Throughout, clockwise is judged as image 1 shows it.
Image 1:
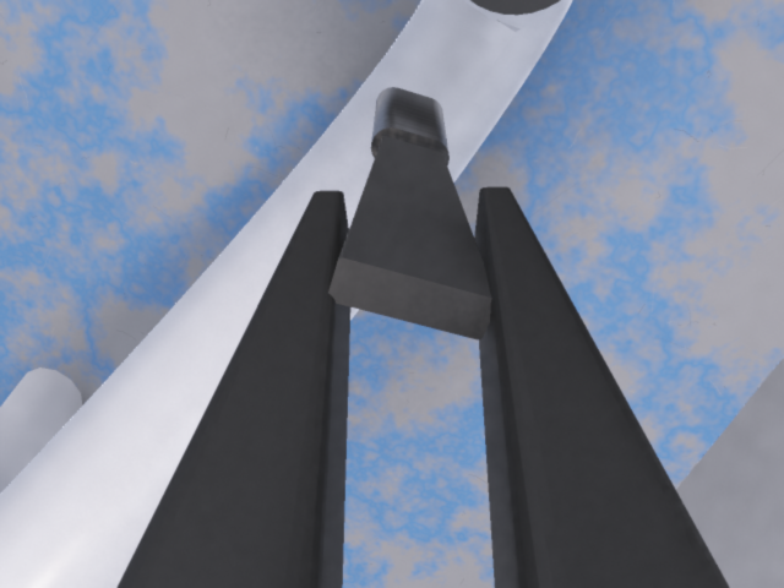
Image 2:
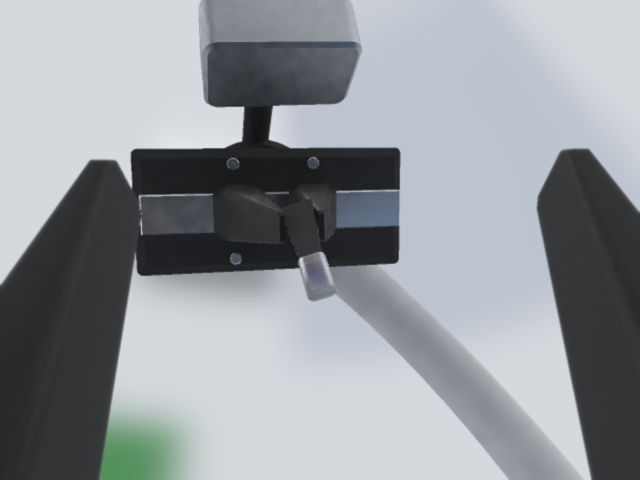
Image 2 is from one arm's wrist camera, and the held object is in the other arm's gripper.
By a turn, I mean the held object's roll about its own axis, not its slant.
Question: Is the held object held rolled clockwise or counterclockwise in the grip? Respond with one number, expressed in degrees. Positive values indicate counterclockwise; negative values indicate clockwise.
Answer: -19
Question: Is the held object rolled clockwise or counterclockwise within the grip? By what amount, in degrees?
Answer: clockwise, 19 degrees
